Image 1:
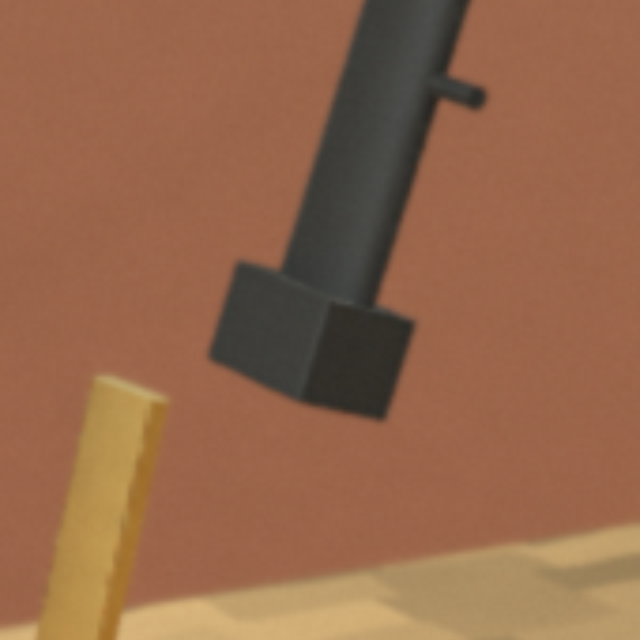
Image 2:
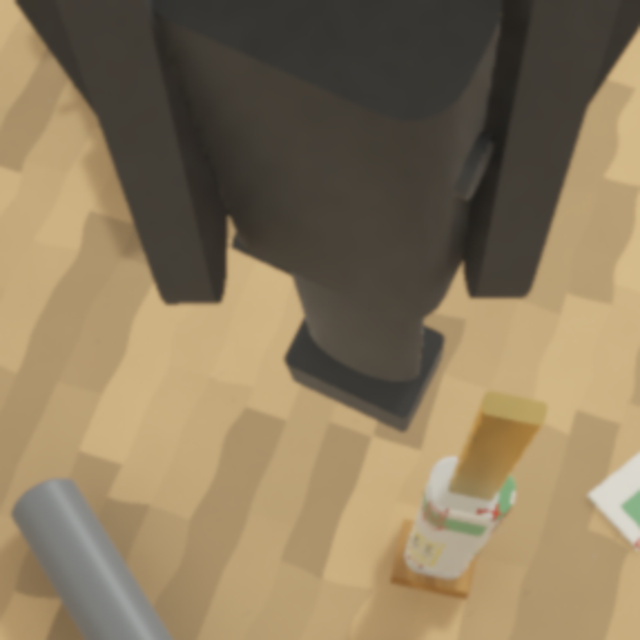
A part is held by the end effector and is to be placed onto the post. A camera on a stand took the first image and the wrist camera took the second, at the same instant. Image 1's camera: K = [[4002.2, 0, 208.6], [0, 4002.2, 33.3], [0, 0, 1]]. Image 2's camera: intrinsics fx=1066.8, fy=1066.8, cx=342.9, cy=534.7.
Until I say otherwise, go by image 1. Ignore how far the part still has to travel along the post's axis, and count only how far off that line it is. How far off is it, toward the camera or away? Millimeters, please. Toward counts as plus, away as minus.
+13 mm

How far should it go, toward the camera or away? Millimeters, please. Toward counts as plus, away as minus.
-13 mm

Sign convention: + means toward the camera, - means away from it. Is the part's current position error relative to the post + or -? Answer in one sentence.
The error is +.

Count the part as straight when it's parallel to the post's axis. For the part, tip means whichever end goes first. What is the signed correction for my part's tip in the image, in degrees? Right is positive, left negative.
5°

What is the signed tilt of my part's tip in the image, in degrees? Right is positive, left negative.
-5°

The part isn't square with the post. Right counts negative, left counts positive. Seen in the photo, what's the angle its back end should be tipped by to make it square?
5°

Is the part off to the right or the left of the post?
It's off to the right.

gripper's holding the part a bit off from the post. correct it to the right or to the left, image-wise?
to the left

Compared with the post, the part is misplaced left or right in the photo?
Right

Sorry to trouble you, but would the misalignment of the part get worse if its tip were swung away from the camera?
No
